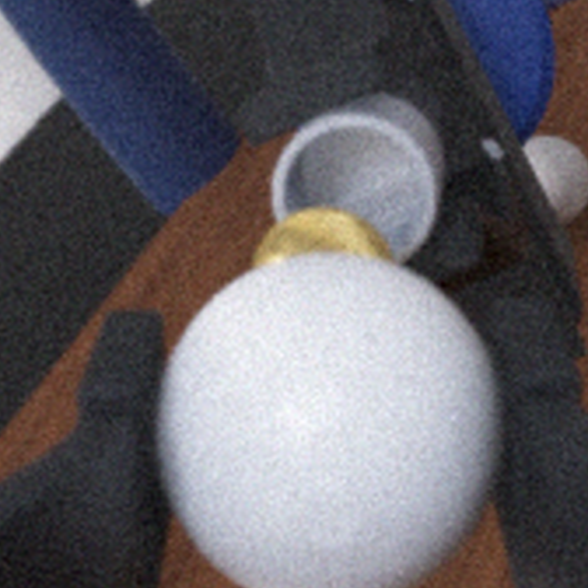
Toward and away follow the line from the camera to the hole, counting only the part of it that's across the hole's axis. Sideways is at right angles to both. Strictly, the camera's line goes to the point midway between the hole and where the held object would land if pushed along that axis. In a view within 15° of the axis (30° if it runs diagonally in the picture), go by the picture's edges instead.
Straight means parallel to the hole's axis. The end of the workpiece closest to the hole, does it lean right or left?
It leans left.
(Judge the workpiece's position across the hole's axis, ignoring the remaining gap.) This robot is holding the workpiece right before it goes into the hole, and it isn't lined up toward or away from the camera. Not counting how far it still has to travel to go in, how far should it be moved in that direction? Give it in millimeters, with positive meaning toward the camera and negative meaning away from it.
+5.2 mm
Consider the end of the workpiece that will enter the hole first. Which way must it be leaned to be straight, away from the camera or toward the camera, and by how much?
Away from the camera, 1.5°
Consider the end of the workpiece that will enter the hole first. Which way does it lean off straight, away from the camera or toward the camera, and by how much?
Toward the camera, 1.5°
